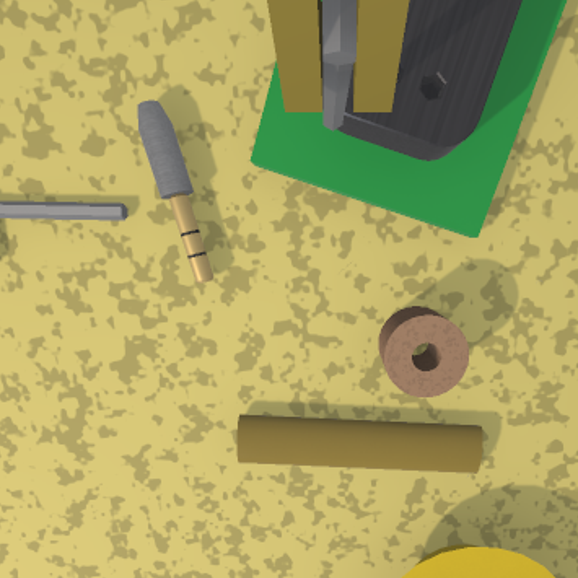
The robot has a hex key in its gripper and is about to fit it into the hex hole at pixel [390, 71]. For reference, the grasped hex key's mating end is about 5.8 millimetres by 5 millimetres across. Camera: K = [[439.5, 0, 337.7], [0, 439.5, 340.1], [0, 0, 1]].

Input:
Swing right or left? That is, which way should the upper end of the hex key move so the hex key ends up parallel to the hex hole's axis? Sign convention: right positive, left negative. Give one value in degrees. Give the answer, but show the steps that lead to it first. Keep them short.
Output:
Tip at [332, 119]
50 mm back along its center line: [339, 33]
If it were straight, that would be at [328, 24]
The difference has a component of 12.6 px right
At about 6.78 px/mm, that's 12.6 / 6.78 = 1.9 mm
Its upper end leans asin(1.9 / 50) = 2° that way, so its tip points left
Answer: -2
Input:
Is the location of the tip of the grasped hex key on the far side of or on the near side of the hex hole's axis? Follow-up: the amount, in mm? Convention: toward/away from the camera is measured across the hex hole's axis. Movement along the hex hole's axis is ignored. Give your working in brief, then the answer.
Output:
Tip at [332, 119], hex hole at [390, 71]
Gap along the axis ≈ 6.6 mm
Pushed straight in, it lands at [332, 126]
Its miss has a component of 64.0 px to the near side
Scale that way ≈ 4.04 px/mm
Offset = 64.0 / 4.04 = 15.8 mm
Answer: near side, 15.8 mm
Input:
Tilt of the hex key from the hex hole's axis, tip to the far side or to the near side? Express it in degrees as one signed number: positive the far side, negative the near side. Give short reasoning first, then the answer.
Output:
If it were straight, the hex key would be seen about 15° from end-on
It's seen about 13° from end-on
Its upper end leans 15 - 13 = 2° to the near side, so its tip points to the far side
Answer: 2
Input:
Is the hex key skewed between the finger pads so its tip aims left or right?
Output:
left
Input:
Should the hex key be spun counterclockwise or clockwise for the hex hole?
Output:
Clockwise
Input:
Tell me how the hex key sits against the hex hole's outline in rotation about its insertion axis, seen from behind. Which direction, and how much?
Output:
Counterclockwise, 18 degrees
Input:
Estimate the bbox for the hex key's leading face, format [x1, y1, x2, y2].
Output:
[322, 107, 342, 130]
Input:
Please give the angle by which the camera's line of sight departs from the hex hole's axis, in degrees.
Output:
20 deg
